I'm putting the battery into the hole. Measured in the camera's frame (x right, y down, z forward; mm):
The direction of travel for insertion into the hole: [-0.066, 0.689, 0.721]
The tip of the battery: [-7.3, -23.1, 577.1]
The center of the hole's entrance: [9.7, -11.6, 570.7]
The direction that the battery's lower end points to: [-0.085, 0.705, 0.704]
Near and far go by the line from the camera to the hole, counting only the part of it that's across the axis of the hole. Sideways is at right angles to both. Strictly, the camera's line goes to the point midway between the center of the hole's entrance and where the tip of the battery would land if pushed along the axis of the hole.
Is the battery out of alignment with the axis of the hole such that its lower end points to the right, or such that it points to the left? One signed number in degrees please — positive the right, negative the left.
-1
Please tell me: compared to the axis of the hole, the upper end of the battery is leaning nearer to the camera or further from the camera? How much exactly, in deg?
1 degree further
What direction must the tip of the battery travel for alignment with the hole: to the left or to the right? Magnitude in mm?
18 mm right
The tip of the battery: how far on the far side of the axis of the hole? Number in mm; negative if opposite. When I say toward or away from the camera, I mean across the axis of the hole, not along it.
12
